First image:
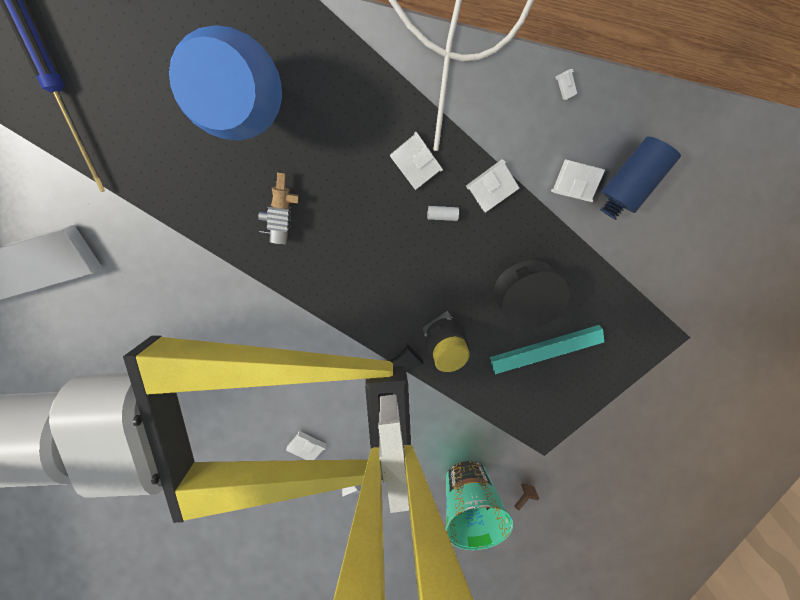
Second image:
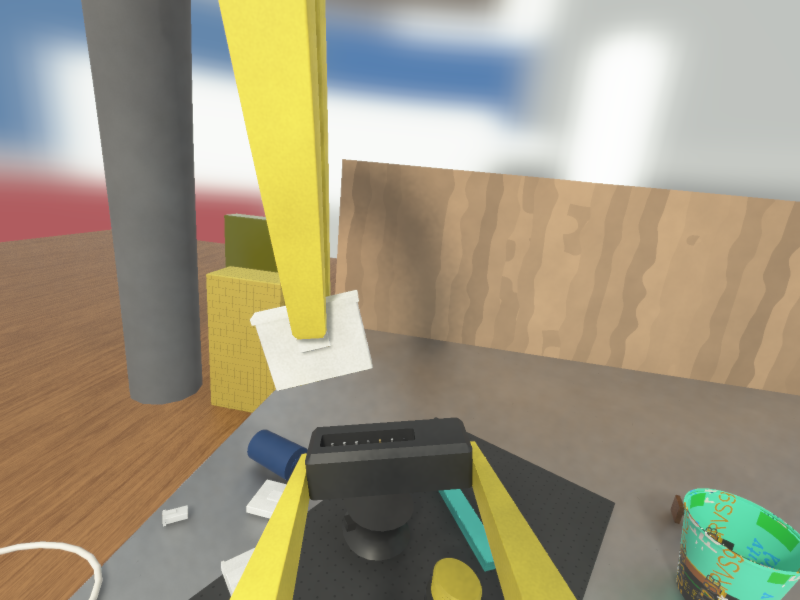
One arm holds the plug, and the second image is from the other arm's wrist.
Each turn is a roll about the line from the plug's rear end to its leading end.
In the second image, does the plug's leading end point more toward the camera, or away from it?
away
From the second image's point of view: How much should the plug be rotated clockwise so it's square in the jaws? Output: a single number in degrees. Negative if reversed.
4
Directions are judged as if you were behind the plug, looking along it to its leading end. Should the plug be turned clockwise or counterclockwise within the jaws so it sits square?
clockwise
